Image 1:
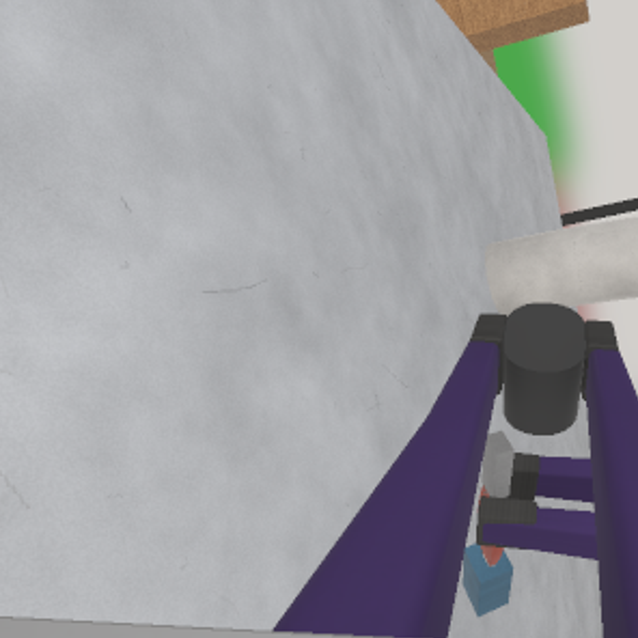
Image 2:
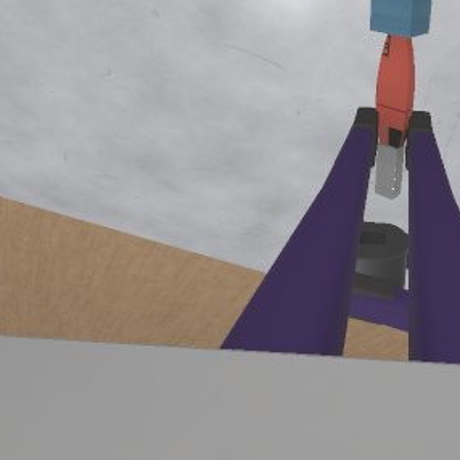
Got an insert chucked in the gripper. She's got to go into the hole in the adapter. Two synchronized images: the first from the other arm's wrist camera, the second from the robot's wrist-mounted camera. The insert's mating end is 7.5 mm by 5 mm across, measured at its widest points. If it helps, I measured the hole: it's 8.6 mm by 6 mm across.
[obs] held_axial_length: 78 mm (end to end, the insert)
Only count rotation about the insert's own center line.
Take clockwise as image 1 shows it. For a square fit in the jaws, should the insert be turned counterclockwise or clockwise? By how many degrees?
31° clockwise
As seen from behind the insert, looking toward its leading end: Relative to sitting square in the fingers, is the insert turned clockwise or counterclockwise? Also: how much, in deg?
31° clockwise
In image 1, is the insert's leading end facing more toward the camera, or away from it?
toward
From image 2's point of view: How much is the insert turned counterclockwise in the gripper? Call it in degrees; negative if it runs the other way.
-31
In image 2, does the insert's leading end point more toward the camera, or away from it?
away
